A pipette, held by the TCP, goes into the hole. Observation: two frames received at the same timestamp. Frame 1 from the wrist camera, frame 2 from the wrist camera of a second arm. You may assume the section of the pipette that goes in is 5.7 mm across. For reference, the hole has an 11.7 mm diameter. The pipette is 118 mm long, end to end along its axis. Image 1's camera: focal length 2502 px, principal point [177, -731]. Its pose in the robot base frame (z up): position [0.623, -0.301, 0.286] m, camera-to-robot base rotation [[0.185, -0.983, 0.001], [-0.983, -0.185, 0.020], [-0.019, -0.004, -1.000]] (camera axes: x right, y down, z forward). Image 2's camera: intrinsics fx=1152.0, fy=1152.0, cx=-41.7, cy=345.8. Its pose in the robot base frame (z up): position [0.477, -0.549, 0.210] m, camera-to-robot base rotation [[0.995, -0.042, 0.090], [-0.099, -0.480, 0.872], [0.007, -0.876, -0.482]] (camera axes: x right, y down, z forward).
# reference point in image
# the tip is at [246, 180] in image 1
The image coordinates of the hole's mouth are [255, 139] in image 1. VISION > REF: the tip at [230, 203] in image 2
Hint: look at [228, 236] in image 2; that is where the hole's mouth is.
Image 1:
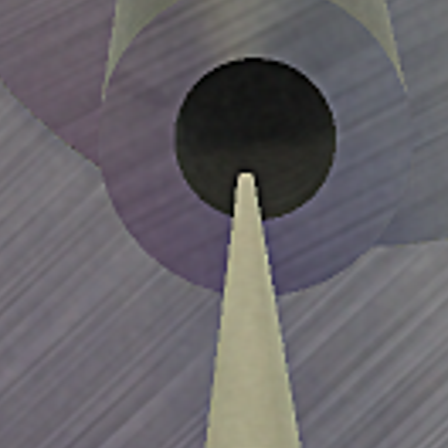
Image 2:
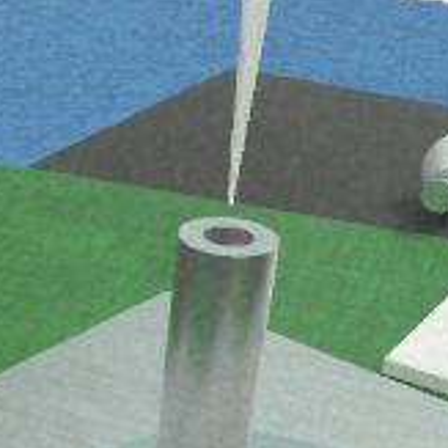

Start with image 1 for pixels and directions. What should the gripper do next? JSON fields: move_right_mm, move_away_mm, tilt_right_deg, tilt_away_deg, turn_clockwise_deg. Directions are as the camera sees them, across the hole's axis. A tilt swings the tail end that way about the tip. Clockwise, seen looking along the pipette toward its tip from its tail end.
{"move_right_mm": 0.7, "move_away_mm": -0.2, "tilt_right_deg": 0, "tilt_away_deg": 0, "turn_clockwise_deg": 0}
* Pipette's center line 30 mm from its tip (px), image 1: [250, 371]
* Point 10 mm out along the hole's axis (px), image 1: [256, 189]
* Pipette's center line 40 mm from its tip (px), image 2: [253, 24]
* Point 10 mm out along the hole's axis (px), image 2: [233, 194]
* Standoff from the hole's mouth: 7.7 mm
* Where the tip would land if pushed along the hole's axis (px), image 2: [226, 235]
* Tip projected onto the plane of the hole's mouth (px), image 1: [245, 142]
